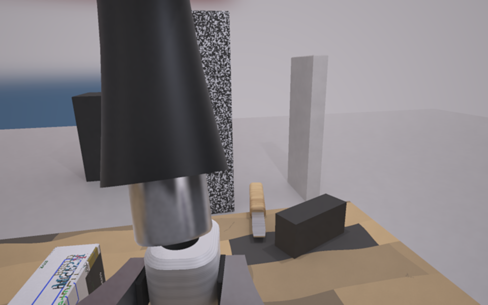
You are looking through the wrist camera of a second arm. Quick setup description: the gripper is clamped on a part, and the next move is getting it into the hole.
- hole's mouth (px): (179, 238)
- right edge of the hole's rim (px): (199, 235)
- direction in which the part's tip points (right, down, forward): [0.14, 0.99, -0.03]
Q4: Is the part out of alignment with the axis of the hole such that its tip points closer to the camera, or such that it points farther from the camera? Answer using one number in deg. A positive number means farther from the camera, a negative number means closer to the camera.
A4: -20
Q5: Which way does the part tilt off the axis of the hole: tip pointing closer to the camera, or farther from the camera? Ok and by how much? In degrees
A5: closer, 20°
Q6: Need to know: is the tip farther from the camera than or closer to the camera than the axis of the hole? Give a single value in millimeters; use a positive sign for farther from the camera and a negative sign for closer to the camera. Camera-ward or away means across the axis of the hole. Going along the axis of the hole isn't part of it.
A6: -43.2
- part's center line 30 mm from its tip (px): (147, 18)
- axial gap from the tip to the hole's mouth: 27.9 mm
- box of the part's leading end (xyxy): [137, 226, 211, 246]
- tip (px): (175, 235)
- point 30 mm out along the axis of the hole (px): (171, 141)
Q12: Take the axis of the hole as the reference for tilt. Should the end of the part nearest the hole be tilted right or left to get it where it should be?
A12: left
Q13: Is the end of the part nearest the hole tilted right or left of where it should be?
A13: right
